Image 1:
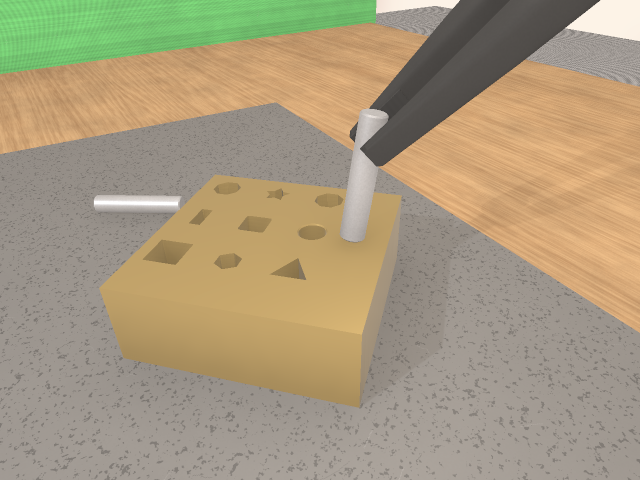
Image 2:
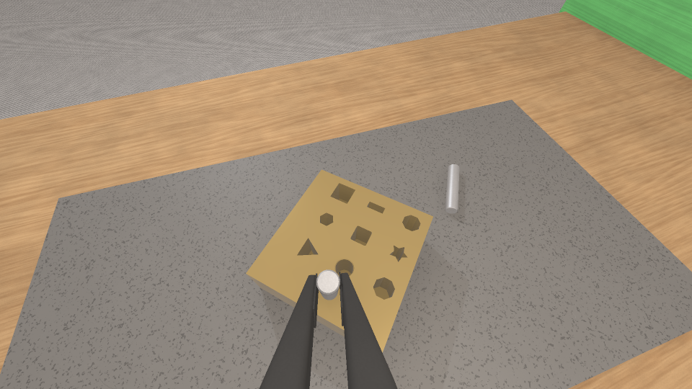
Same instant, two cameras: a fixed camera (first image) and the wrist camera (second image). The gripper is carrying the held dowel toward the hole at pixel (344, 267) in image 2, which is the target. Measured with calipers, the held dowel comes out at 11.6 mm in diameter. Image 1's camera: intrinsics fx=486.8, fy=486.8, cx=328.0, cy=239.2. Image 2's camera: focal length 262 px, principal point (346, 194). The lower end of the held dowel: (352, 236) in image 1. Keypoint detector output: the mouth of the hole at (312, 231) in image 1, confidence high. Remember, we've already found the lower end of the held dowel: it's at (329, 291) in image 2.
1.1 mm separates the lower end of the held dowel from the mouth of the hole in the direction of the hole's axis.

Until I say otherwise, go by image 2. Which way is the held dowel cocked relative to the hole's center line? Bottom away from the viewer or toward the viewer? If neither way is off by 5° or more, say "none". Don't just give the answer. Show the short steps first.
Bottom at (329, 291)
50 mm back along its center line: (328, 283)
If it were straight, that would be at (325, 268)
The difference has a component of 15.0 px toward the viewer
At about 1.92 px/mm, that's 15.0 / 1.92 = 7.8 mm
Its upper end leans asin(7.8 / 50) = 9° that way, so its bottom points away from the viewer
Answer: away

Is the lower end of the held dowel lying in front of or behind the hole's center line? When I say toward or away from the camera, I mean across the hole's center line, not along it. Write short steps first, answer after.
Image 2: bottom at (329, 291), hole at (344, 267)
Image 1: bottom at (352, 236), hole at (312, 231)
Let g be the gap along the axis, d the offset away from image 2's camera, and s the offset to the right in image 2
s ≈ -11.3 mm
In image 2 it looks -15.7 mm out along the axis: 0.31 g + 0.95 d + 0.09 s = -15.7
In image 1 it looks -2.9 mm out along the axis: 0.84 g - 0.13 d + 0.52 s = -2.9
Solving: g = 1.1 mm, d = -15.8 mm
Answer: in front
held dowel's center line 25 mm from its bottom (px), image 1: (361, 186)
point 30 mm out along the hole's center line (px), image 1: (310, 173)
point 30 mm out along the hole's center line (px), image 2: (344, 252)
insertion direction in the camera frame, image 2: [-0.01, 0.55, 0.83]
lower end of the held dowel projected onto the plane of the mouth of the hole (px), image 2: (329, 291)
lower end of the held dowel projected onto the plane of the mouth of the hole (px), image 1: (351, 238)

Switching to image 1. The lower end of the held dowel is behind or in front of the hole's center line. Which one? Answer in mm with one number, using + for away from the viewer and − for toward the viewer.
-6.4

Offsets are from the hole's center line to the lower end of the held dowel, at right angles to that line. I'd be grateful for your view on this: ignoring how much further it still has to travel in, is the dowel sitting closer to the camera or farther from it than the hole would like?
closer
